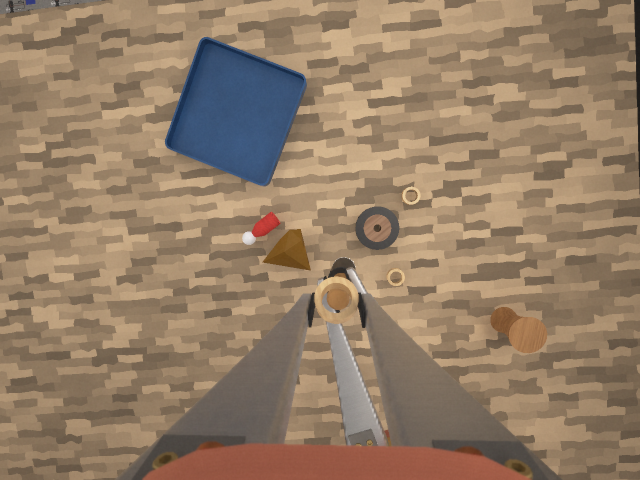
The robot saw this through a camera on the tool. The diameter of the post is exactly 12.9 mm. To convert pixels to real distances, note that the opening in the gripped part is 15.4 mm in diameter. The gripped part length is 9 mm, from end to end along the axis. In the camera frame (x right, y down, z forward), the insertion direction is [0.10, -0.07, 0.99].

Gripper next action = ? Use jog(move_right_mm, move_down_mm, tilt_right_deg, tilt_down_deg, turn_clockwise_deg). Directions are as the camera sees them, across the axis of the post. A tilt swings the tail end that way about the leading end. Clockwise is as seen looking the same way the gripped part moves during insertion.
jog(-0.1, 1.8, -1, 30, 0)
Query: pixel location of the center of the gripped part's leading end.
[336, 302]
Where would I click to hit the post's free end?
[337, 299]
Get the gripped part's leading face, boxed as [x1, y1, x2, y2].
[315, 282, 357, 323]
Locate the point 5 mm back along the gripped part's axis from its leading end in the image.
[336, 300]
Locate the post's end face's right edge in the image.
[347, 299]
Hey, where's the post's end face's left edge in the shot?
[328, 299]
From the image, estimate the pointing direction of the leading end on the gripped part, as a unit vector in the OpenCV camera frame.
[0.06, 0.44, 0.90]
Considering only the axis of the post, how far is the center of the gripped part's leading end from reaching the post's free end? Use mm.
Can't tell exactly from nearly end-on: roughly 5 to 26 mm. A side view would help.
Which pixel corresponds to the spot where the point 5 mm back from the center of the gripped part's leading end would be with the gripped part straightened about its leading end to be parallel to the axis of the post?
[336, 305]
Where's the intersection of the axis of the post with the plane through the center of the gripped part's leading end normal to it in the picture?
[336, 306]
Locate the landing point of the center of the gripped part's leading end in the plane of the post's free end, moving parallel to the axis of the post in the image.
[338, 296]
